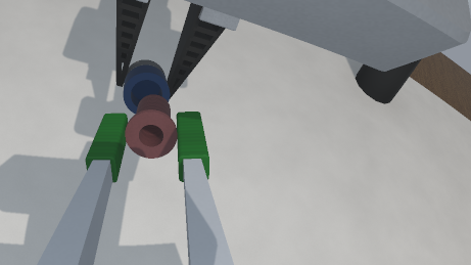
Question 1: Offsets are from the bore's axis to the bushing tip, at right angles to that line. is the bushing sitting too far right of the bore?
yes

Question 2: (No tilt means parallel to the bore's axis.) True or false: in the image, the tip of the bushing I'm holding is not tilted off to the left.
True

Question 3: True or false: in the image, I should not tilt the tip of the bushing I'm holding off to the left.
False

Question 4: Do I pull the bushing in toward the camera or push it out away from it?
Pull it in toward the camera, 2.4 mm.

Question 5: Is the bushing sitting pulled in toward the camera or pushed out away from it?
Pushed out away from the camera, 2.4 mm.
